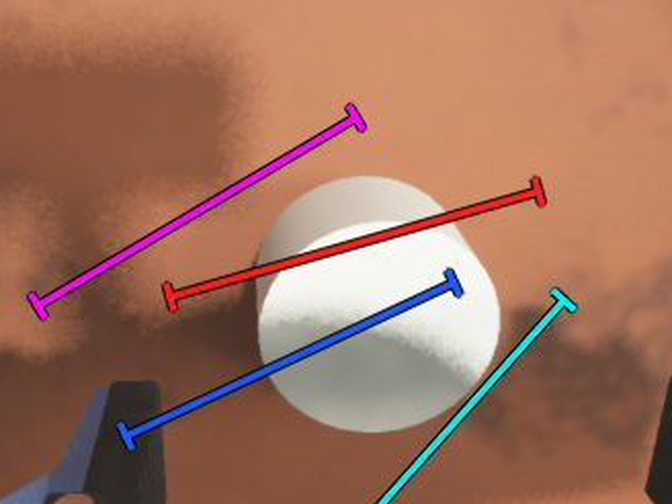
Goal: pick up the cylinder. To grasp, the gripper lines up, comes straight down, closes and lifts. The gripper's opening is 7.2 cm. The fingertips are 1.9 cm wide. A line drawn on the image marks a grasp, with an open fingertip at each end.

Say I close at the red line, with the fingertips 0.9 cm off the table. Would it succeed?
Yes.
